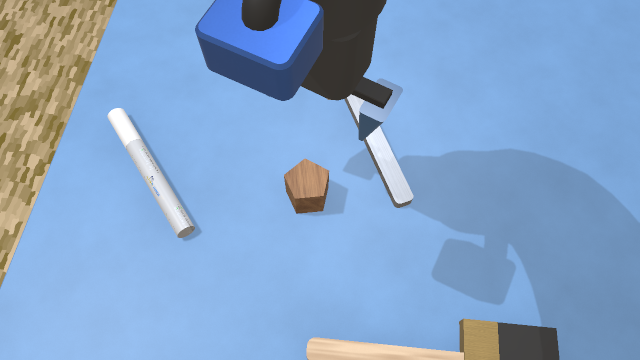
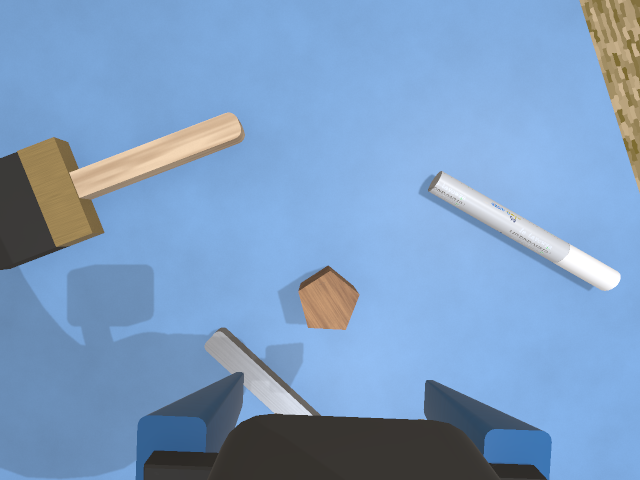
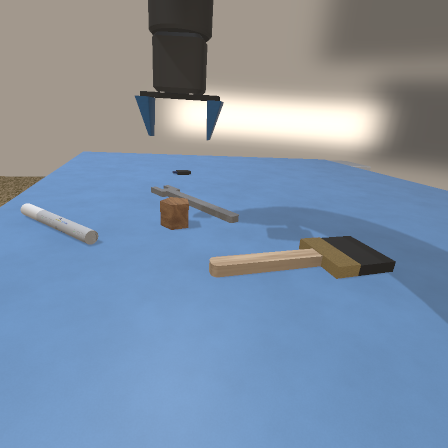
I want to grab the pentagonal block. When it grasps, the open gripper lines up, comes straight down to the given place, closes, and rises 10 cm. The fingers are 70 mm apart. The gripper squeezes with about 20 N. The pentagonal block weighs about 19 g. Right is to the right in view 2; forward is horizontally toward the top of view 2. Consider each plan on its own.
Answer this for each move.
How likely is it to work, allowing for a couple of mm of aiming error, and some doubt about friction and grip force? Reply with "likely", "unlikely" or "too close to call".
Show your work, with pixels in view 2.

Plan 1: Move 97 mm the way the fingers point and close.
Open fingertips: [274, 321] and [378, 325]
Their height above the table: 14 mm
Way in: clear.
The fingers overlap it by 19 mm from their tips.
Width at the pads: 27 mm
Once gripped, the pads press on it about 20° from head-on.
Weight: about 19 g
Center of mass: [327, 297], 15 mm horizontally from the middle of where it's gripped
The pads can hold that.
Answer: likely

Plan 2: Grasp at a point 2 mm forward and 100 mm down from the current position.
Open fingertips: [274, 317] and [376, 321]
Their height above the table: 11 mm
Way in: clear.
The fingers overlap it by 22 mm from their tips.
Width at the pads: 28 mm
Once gripped, the pads press on it about 20° from head-on.
Weight: about 19 g
Center of mass: [327, 297], 15 mm horizontally from the middle of where it's gripped
The pads can hold that.
Answer: likely

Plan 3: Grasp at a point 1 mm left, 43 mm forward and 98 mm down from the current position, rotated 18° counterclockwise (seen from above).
Open fingertips: [275, 274] and [375, 246]
Their height above the table: 13 mm
Way in: clear.
The fingers overlap it by 20 mm from their tips.
They meet a corner or a slope.
That's too steep for friction to hold.
Answer: unlikely

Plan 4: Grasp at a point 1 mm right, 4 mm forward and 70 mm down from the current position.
Open fingertips: [271, 327] and [388, 332]
Their height above the table: 41 mm
Way in: clear.
Between the pads: nothing. They close 8 mm short of it.
Answer: unlikely

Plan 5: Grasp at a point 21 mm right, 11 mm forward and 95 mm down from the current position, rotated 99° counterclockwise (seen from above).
Open fingertips: [352, 255] and [364, 358]
Their height above the table: 16 mm
Way in: clear.
The fingers overlap it by 18 mm from their tips.
They meet a corner or a slope.
That's too steep for friction to hold.
Answer: unlikely

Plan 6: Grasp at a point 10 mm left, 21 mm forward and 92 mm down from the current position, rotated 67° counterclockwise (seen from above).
Open fingertips: [288, 341] and [334, 245]
Their height above the table: 19 mm
Way in: clear.
The fingers overlap it by 15 mm from their tips.
Width at the pads: 37 mm
Once gripped, the pads press on it head-on.
Weight: about 19 g
Center of mass: [327, 297], 11 mm horizontally from the middle of where it's gripped
The pads can hold that.
Answer: likely
